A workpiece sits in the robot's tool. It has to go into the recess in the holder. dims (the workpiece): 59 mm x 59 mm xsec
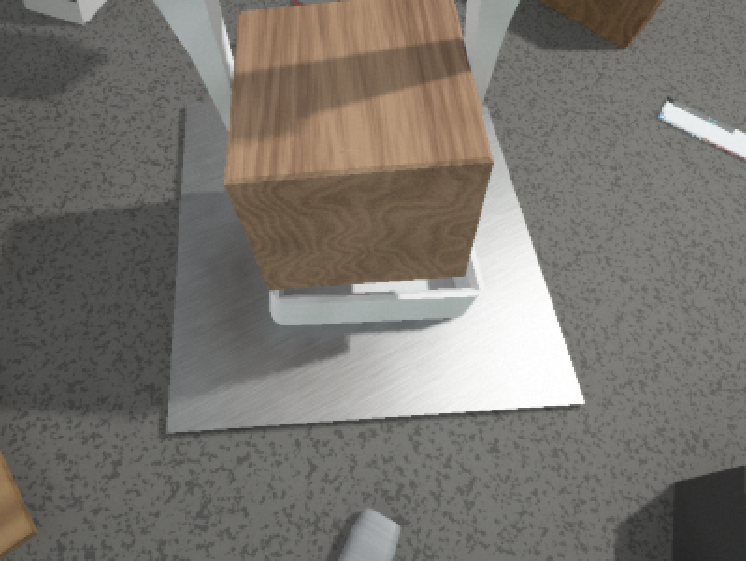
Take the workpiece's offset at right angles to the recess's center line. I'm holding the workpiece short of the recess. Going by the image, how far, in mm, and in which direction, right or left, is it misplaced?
3.4 mm, left
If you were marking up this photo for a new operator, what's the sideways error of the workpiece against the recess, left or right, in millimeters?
Left, 3.4 mm
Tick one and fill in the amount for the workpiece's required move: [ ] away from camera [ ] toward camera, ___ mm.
Away from camera, 7.7 mm
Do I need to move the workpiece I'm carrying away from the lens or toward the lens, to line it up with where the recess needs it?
I need to move it away from the lens.
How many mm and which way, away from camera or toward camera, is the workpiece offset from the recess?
7.7 mm toward the camera.
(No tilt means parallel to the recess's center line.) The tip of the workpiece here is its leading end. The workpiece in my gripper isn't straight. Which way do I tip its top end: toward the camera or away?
Away from the camera.
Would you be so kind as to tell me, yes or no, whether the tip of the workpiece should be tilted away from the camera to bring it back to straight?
No
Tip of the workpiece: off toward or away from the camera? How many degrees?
Away, 4°
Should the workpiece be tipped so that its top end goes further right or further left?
right
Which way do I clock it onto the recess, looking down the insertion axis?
Counterclockwise
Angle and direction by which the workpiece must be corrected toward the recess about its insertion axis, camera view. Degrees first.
3° counterclockwise
